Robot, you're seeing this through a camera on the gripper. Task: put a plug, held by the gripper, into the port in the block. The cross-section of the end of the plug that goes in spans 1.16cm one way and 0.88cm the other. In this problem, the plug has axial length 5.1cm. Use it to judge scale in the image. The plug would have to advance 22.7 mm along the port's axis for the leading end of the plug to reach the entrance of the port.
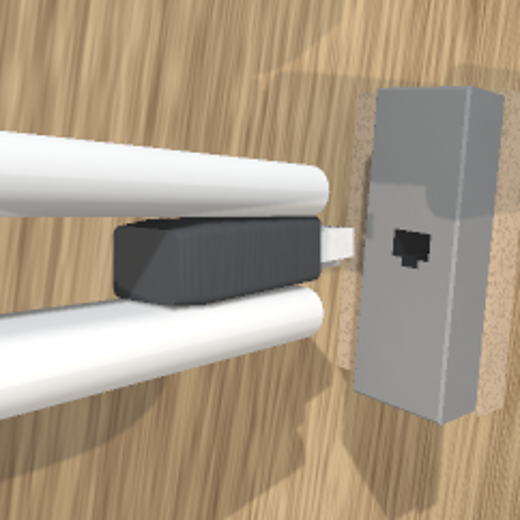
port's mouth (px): x=411, y=245
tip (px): x=333, y=240
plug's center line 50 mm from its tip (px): x=150, y=264
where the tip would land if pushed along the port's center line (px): x=397, y=237
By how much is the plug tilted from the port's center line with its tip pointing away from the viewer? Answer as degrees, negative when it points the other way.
11.5
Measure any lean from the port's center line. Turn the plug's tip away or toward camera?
toward
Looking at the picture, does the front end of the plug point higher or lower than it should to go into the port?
higher
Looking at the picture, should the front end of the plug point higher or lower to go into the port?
lower
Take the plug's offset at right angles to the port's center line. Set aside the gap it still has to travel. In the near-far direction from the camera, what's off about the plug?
It's too far from the camera.
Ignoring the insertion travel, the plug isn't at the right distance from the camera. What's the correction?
Bring it closer to the camera.
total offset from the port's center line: 5 mm
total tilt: 11.9°
